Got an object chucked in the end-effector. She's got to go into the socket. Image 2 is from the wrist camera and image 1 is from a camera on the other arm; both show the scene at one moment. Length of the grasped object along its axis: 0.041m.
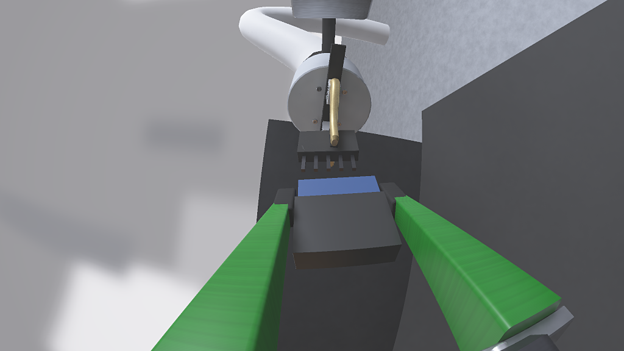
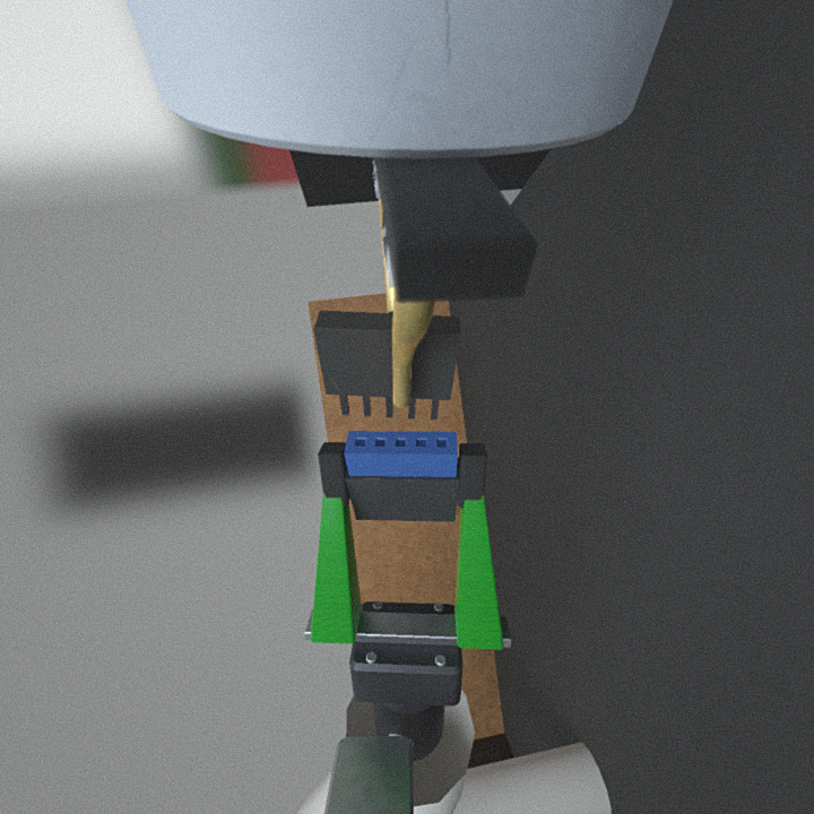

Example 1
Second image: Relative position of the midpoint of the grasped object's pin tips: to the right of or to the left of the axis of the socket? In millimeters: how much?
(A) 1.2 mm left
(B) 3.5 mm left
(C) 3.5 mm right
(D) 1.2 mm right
B
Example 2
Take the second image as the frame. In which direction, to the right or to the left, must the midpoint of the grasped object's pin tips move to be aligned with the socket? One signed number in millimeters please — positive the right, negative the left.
3.5
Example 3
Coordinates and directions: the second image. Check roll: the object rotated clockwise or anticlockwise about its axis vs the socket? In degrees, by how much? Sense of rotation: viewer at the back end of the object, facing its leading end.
0°
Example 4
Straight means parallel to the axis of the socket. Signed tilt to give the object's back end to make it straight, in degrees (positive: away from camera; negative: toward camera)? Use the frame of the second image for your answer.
+3°
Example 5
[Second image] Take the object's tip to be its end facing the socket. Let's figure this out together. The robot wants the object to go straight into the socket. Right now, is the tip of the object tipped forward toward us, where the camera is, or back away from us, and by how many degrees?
Back away from us, 3 degrees.
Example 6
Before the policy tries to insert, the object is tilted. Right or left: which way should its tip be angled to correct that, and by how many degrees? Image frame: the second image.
Right, 3 degrees
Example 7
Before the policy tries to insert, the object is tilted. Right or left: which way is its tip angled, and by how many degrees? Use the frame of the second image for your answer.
Left, 3 degrees
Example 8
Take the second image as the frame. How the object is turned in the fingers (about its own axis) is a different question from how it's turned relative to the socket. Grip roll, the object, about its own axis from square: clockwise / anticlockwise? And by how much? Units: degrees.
9° clockwise
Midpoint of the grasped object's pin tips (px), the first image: (328, 169)
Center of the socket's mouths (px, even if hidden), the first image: (336, 185)
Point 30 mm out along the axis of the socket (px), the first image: (332, 156)
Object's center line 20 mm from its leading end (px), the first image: (327, 151)
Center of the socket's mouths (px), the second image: (401, 442)
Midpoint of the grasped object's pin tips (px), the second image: (389, 415)
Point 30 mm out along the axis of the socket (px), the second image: (397, 385)
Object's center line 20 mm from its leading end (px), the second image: (388, 375)
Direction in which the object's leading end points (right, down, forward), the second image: [-0.02, 0.67, 0.74]
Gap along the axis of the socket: 15.2 mm
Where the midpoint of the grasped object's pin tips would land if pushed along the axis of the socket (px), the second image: (392, 441)
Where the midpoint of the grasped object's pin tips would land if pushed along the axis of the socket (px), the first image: (330, 185)
